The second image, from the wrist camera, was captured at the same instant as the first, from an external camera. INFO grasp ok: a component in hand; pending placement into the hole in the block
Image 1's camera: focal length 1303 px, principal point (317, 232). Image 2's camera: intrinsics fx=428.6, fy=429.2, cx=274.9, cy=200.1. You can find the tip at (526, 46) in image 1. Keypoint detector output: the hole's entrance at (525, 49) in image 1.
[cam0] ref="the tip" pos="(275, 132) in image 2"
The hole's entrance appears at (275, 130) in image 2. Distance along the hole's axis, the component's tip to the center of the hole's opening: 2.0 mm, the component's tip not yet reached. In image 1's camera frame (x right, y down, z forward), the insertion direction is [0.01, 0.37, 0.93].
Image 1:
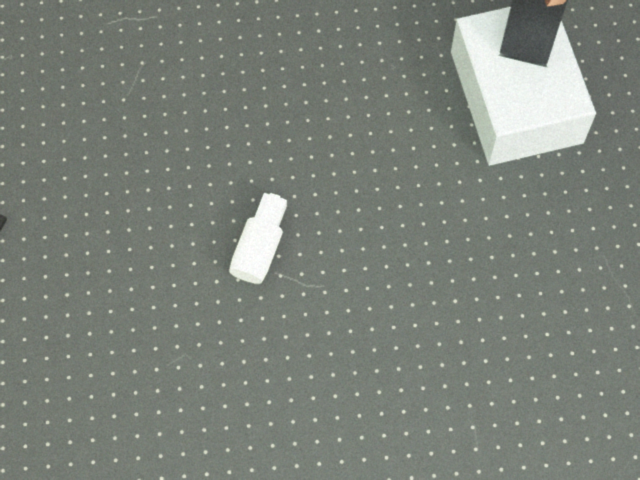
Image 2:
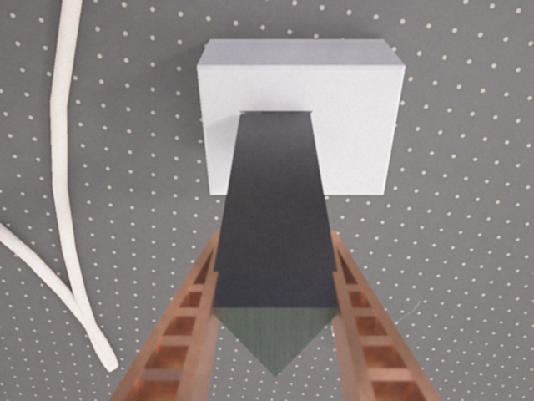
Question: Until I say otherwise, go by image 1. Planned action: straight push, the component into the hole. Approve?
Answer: Yes. It's lined up and straight, so slide it straight in.
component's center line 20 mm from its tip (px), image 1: (532, 25)
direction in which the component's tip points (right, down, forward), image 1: [0.01, 0.37, 0.93]
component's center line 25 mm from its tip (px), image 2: (275, 169)
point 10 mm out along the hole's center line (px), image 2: (276, 143)
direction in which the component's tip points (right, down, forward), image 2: [0.00, -0.57, 0.82]
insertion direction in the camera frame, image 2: [0.00, -0.57, 0.82]
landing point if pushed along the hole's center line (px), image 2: (275, 130)
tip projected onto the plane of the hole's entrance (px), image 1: (525, 48)
